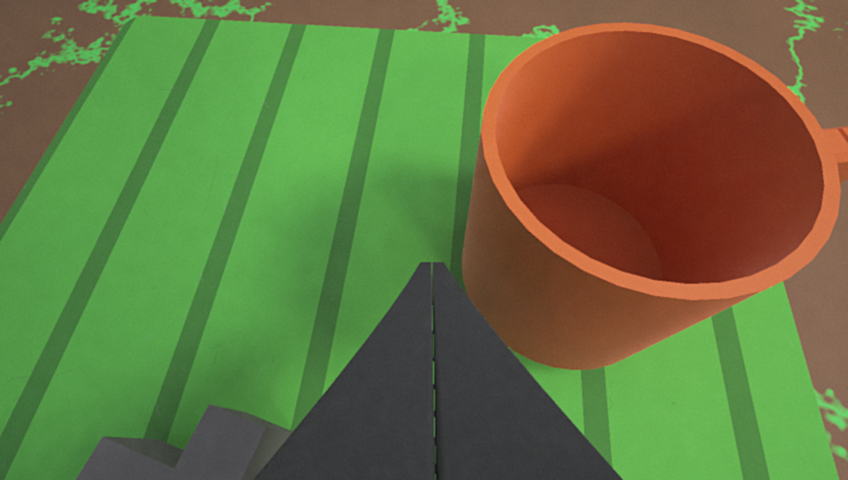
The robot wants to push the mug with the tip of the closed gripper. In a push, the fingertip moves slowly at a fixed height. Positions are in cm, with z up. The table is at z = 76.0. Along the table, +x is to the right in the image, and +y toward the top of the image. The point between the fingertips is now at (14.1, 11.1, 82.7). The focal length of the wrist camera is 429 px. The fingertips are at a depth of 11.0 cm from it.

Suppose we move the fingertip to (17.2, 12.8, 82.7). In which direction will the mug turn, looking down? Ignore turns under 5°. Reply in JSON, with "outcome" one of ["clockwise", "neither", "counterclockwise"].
{"outcome": "neither"}

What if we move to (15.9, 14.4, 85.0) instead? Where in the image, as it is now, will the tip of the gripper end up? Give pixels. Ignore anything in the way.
(506, 122)

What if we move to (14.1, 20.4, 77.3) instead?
(430, 137)

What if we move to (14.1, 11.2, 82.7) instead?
(432, 282)
